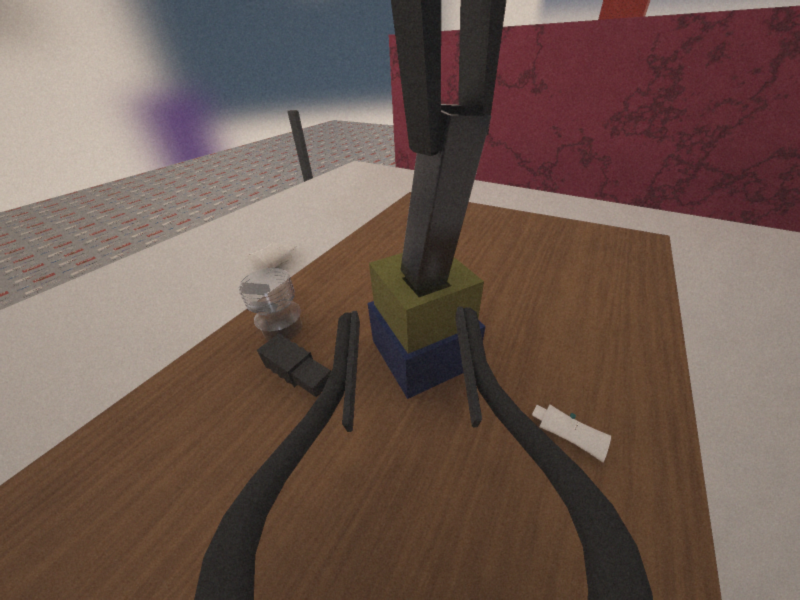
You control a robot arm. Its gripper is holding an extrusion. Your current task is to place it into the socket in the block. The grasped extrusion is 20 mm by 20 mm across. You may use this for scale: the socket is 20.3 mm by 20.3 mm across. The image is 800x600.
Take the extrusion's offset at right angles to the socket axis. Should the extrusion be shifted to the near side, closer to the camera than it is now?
Yes
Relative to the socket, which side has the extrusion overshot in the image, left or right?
Left
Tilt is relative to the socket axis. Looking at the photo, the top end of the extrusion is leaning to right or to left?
right
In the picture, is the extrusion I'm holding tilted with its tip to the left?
Yes
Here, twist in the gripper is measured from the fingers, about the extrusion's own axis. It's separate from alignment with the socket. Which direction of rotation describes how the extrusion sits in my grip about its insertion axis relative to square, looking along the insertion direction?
Clockwise
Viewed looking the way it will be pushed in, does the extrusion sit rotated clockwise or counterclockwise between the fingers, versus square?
clockwise
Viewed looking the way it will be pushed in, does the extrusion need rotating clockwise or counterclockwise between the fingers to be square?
counterclockwise
